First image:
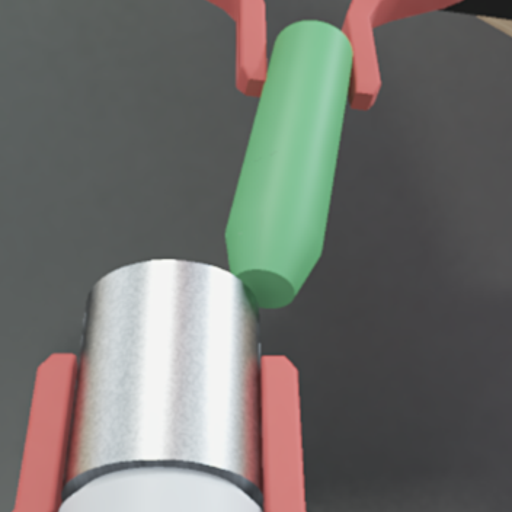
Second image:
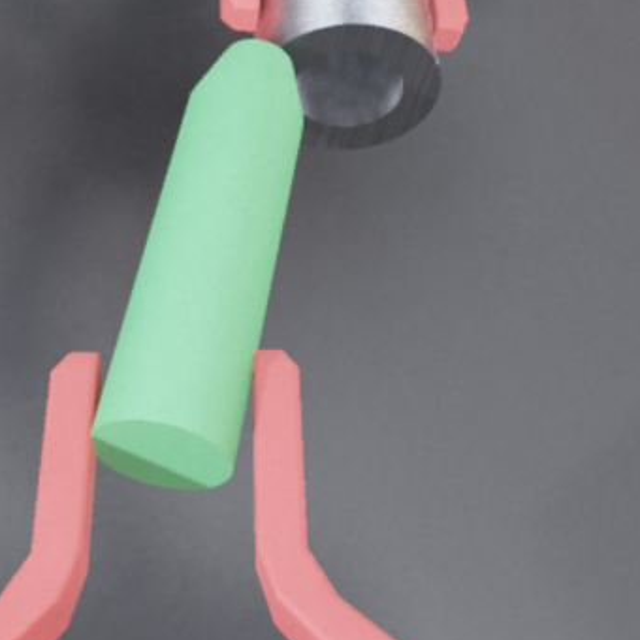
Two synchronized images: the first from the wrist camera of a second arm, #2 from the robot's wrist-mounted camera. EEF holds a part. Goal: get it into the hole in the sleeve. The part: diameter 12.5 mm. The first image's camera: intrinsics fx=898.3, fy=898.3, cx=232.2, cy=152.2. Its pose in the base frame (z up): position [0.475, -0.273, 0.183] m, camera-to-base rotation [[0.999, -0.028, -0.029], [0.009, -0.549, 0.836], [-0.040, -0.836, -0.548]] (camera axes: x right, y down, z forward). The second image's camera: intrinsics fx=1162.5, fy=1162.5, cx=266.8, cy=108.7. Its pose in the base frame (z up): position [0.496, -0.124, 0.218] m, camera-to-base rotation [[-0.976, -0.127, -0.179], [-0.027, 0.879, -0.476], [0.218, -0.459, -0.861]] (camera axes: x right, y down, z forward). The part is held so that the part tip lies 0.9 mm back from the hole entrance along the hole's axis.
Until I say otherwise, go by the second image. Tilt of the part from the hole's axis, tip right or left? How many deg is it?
Right, 11°
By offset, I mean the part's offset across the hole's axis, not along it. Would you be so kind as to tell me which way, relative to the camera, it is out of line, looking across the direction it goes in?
Toward the camera
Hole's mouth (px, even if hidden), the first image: (172, 311)
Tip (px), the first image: (263, 289)
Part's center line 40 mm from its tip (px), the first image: (307, 81)
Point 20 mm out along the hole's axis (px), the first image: (179, 190)
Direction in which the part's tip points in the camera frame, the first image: [-0.19, 0.69, -0.69]
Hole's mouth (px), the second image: (348, 90)
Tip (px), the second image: (258, 64)
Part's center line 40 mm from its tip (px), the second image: (179, 382)
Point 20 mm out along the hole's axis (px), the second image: (361, 230)
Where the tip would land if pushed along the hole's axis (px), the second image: (257, 58)
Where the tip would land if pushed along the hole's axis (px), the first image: (263, 295)
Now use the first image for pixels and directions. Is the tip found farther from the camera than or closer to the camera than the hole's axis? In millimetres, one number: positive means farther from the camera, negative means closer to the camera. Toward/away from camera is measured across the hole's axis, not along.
-3.8
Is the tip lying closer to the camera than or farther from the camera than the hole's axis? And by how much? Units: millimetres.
Closer, 3.8 mm
